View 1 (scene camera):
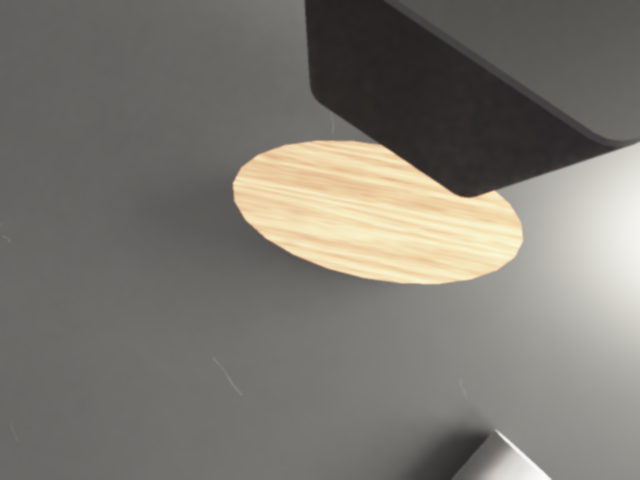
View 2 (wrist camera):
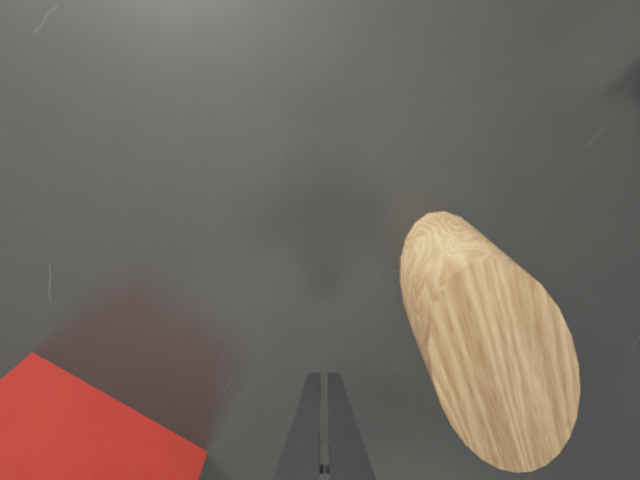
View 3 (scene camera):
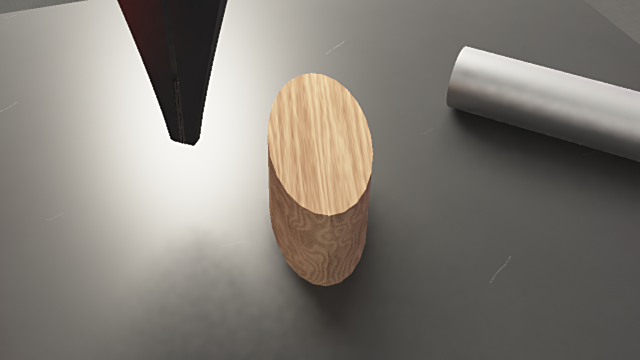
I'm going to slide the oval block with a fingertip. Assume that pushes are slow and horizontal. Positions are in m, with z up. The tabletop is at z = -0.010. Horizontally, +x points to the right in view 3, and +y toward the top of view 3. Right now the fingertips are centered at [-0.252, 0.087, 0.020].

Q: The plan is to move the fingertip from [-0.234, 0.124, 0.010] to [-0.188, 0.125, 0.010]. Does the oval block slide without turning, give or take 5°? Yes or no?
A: No
